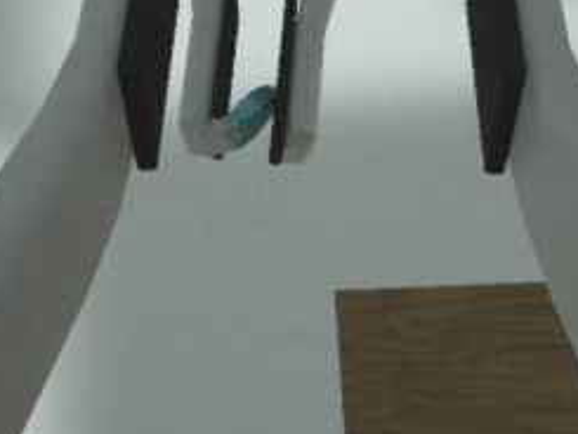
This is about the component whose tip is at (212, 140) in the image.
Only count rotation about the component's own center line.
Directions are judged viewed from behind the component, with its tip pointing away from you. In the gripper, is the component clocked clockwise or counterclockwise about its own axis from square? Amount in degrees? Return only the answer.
counterclockwise, 25.8 deg

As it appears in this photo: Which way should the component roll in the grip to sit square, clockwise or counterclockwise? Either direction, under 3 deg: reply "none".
counterclockwise

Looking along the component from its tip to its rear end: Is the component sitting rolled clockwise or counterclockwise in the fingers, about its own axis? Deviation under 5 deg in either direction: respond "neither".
clockwise

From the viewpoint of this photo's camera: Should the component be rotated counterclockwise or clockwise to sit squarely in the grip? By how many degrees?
counterclockwise, 25.8 deg
